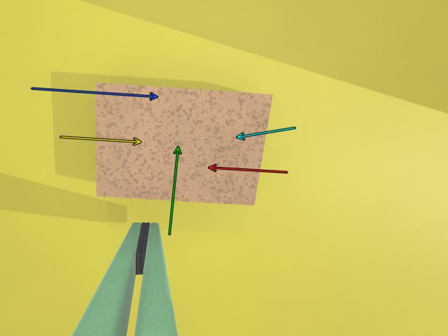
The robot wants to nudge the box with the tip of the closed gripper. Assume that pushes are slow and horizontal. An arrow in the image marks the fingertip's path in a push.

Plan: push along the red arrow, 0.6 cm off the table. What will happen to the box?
It slides, and turns clockwise by about 10° (seen from above).
